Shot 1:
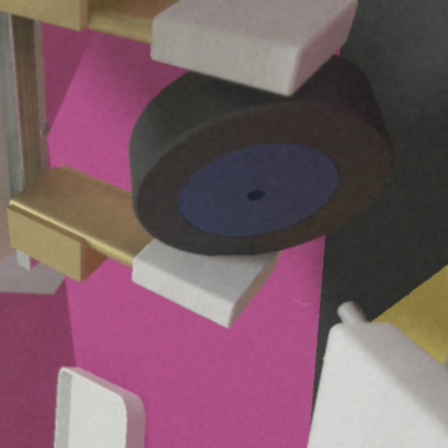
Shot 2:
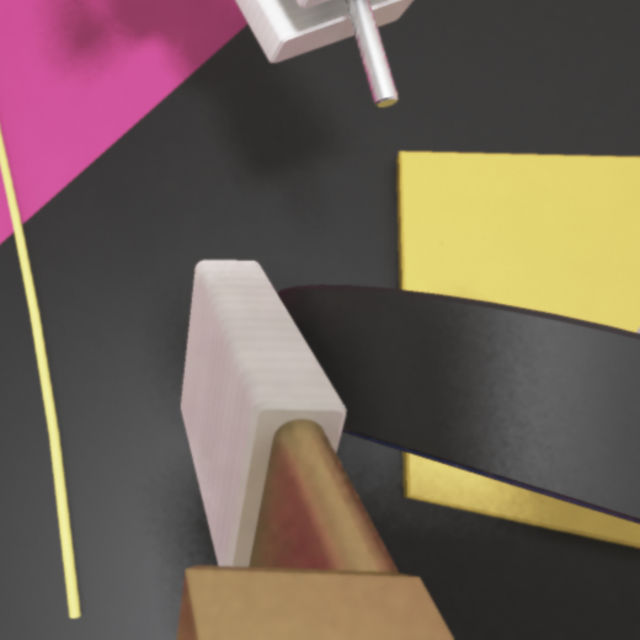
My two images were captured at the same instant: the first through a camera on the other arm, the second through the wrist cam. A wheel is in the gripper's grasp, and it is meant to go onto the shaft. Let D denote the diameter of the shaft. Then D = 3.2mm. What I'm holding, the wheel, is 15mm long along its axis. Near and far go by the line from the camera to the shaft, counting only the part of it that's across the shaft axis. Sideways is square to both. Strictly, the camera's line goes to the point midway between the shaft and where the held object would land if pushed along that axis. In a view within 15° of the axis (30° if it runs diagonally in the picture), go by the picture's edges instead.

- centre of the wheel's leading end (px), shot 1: [256, 195]
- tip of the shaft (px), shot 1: [347, 307]
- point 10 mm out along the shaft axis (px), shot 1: [322, 269]
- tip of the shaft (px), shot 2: [387, 103]
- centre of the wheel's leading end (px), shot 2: [477, 344]
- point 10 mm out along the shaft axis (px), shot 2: [404, 164]
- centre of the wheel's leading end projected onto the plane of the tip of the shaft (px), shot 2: [401, 92]
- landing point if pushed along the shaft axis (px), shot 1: [326, 311]
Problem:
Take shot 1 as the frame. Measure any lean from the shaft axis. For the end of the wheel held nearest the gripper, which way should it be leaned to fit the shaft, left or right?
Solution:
left
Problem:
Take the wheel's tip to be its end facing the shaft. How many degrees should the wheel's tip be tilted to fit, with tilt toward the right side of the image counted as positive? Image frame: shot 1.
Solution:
15.0°
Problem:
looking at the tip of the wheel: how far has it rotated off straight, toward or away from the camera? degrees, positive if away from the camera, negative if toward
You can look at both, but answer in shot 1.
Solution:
+15.9°
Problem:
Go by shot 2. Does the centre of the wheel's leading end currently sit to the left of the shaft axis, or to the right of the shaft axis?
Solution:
right
